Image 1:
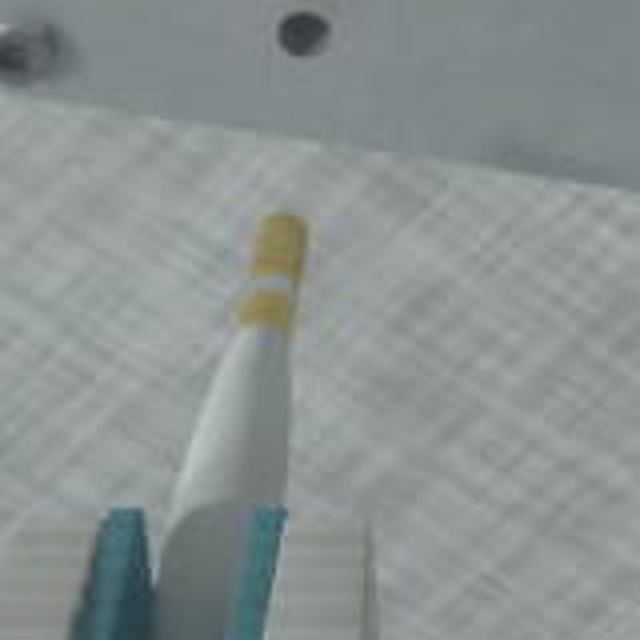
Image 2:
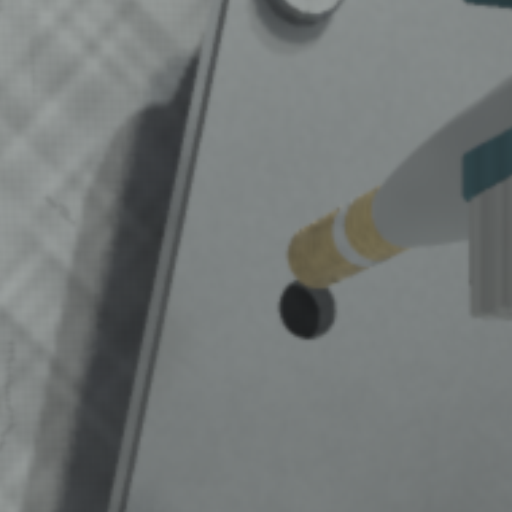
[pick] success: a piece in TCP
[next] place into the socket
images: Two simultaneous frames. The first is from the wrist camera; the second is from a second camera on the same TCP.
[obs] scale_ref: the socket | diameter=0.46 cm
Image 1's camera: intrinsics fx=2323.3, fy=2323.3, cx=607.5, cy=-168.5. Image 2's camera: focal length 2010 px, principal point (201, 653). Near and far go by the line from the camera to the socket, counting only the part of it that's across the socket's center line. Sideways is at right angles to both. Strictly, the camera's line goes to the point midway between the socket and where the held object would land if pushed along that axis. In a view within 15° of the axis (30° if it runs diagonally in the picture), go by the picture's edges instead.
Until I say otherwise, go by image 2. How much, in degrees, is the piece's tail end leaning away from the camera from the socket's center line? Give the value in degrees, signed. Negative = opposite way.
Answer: 1
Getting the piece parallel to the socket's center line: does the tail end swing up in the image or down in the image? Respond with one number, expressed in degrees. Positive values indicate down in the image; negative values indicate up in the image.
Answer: 1
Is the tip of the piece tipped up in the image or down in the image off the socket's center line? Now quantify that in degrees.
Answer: 1° down
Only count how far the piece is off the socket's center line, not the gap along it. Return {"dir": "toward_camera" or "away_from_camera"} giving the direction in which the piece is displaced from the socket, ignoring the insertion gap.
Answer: {"dir": "toward_camera"}
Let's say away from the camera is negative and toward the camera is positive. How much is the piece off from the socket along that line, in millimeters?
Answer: +6.0 mm
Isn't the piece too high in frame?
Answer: Yes
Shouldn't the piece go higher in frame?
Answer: No
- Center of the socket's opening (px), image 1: (304, 35)
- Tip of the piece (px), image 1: (284, 231)
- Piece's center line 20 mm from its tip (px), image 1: (249, 405)
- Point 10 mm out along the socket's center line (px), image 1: (293, 102)
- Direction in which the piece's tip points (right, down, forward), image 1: [0.00, -0.46, 0.89]
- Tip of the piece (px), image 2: (315, 257)
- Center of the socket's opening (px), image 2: (307, 308)
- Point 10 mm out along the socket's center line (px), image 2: (361, 288)
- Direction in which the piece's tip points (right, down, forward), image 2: [-0.32, 0.00, 0.95]
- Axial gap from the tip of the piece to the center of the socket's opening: 18.1 mm
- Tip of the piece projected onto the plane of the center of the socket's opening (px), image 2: (222, 299)
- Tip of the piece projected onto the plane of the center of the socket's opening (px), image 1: (305, 101)
